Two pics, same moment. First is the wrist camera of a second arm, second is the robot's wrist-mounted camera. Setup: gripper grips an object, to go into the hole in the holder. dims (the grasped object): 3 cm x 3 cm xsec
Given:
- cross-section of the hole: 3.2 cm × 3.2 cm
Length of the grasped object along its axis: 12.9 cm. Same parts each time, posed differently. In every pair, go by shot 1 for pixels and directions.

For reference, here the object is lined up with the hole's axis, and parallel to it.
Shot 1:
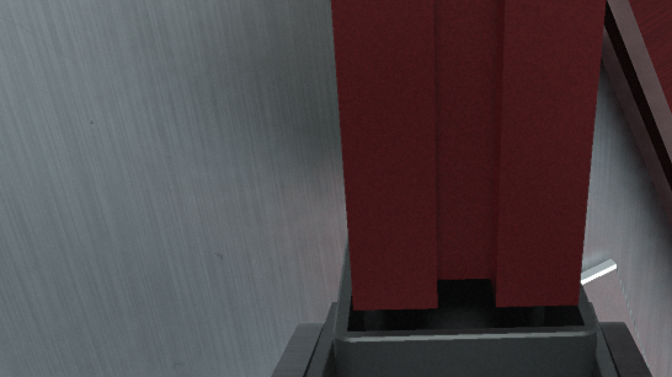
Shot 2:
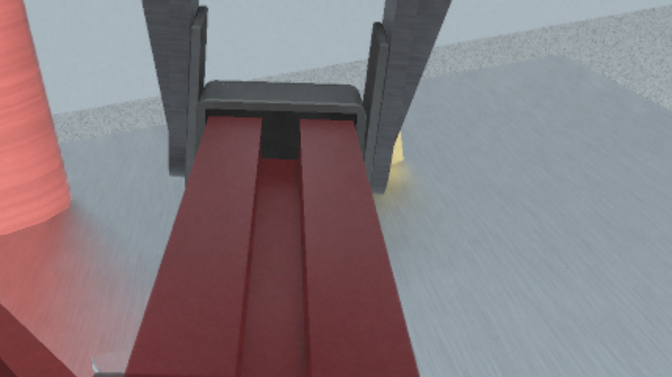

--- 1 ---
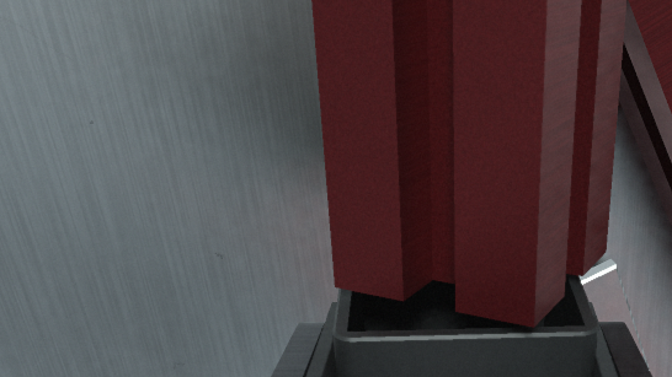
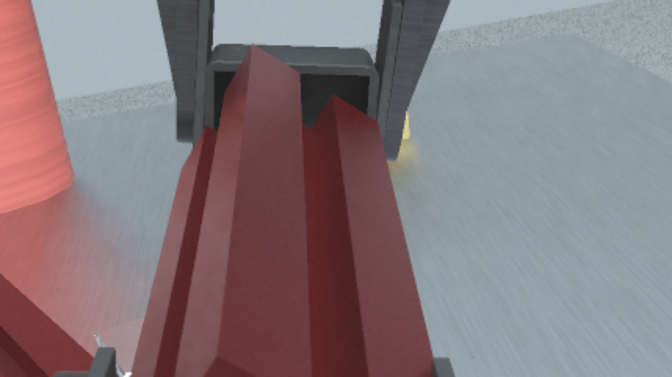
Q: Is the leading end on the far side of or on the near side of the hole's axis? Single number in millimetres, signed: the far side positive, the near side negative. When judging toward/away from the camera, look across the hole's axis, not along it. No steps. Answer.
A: -1
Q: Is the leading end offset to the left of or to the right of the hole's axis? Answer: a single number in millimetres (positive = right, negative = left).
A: +3
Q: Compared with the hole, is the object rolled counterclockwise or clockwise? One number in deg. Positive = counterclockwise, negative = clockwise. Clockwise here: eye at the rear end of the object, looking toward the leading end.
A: -29
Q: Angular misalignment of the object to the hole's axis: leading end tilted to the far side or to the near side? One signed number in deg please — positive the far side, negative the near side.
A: -5
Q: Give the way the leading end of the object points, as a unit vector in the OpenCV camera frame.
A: [0.00, 0.89, 0.46]

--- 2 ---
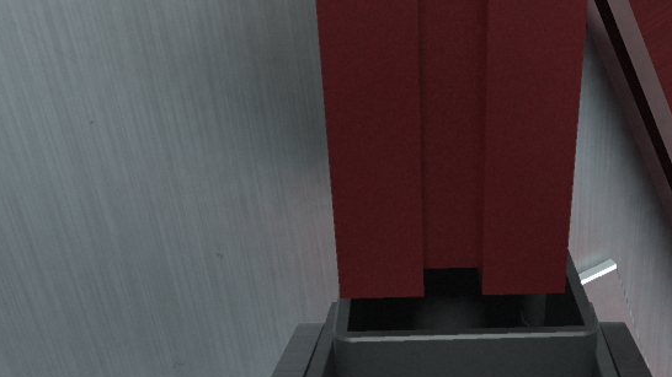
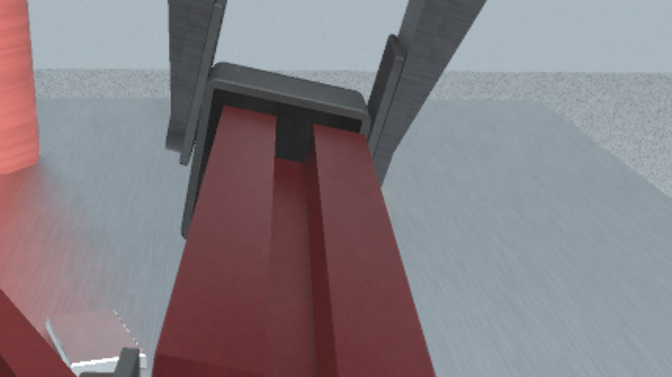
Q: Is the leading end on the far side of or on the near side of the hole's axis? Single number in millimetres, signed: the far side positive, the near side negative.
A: +1
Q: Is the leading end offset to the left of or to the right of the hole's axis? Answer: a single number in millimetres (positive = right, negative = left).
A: -2
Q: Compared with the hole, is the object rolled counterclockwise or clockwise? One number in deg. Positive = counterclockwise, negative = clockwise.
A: 0
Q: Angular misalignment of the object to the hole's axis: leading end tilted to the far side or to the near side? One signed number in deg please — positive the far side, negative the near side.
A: 0
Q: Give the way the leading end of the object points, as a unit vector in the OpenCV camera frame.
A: [-0.01, 0.85, 0.53]

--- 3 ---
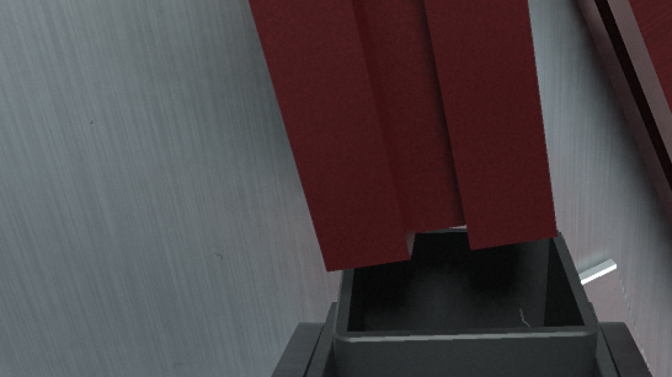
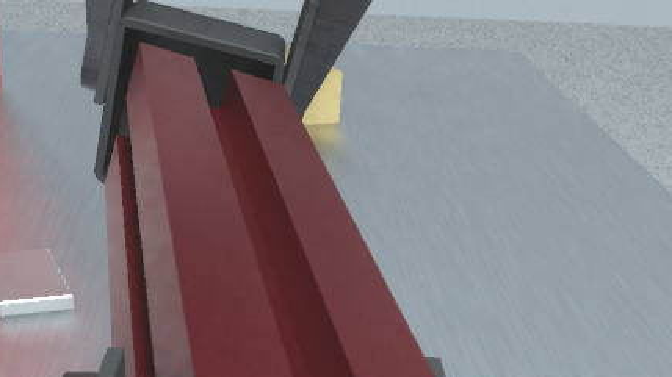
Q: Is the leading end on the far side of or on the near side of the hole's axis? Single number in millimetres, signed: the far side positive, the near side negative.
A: 0
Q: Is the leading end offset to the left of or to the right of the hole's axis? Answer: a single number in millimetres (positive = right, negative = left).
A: -2
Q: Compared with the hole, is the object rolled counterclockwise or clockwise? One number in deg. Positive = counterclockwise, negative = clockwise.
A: -5
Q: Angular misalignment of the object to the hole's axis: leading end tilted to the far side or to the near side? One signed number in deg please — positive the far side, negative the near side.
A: -1
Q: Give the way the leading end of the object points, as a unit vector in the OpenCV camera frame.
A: [0.18, 0.84, 0.51]

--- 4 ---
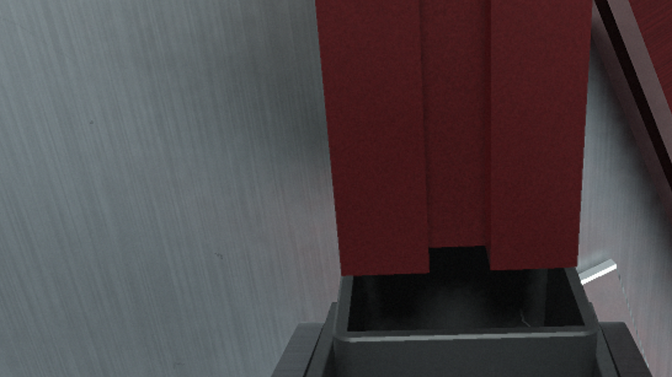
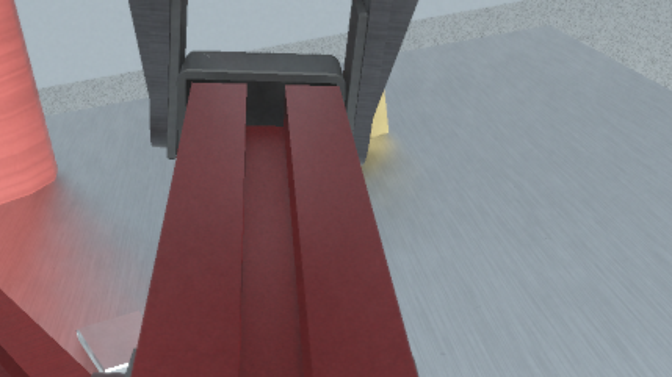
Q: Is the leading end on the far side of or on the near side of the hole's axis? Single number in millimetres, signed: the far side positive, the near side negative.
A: -2
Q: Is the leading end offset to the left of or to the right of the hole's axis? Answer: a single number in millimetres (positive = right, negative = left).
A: -1
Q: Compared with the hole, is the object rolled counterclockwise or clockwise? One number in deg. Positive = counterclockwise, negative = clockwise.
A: 0
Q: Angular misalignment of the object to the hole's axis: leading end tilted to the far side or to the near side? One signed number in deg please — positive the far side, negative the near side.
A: -2
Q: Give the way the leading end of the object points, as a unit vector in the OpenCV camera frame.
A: [0.02, 0.87, 0.49]
